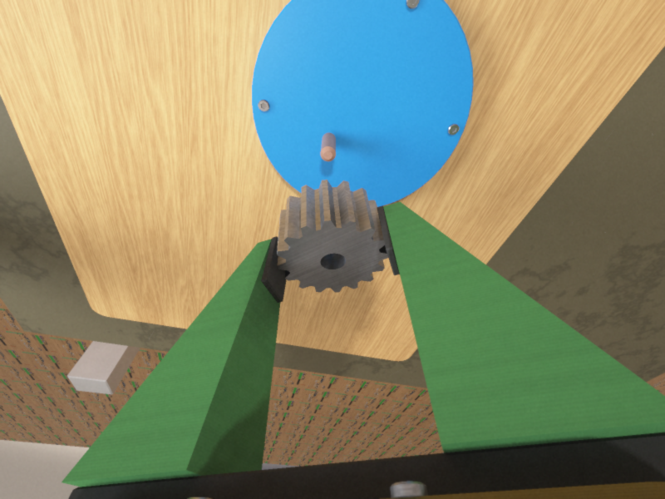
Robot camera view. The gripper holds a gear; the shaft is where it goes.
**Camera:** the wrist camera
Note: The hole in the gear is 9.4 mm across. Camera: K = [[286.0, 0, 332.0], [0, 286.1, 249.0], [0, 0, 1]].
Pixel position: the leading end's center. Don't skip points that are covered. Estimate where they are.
(329, 221)

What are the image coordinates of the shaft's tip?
(328, 155)

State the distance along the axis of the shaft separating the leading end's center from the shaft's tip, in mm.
60.6 mm

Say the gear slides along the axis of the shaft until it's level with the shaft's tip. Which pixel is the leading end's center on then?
(331, 163)

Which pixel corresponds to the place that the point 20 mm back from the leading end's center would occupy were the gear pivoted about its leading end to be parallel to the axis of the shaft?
(328, 251)

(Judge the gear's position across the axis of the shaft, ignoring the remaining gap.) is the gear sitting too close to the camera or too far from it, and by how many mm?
too far from the camera, 4.6 mm

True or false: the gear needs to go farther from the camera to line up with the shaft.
False

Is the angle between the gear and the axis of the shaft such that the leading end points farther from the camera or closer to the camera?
Closer
